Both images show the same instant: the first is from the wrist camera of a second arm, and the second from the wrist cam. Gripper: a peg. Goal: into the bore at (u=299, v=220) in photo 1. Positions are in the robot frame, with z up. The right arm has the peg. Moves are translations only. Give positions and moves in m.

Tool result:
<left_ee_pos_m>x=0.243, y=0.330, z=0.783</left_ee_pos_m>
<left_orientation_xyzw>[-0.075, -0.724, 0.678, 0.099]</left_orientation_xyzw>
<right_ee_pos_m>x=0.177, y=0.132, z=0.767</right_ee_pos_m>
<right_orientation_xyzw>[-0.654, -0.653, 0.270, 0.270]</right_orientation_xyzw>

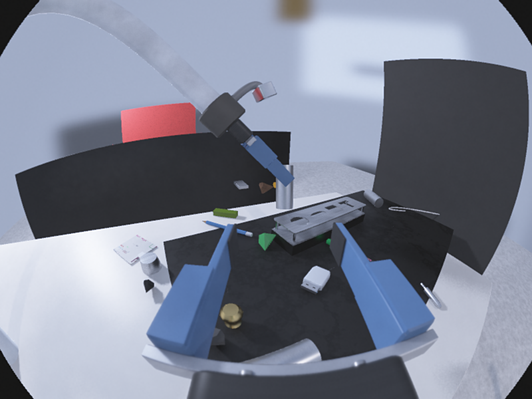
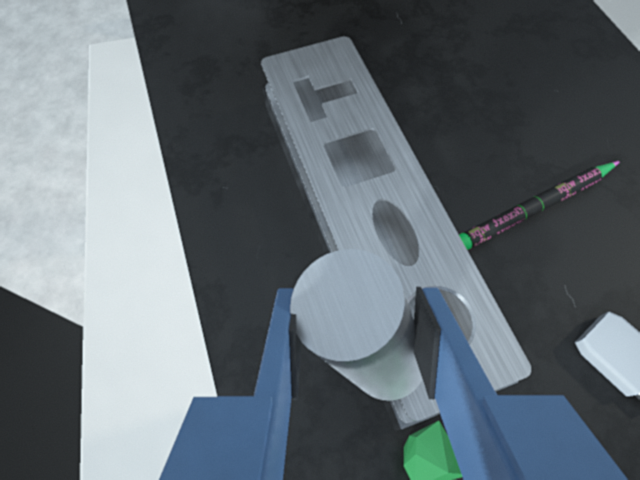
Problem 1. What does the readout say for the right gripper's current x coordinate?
0.177 m
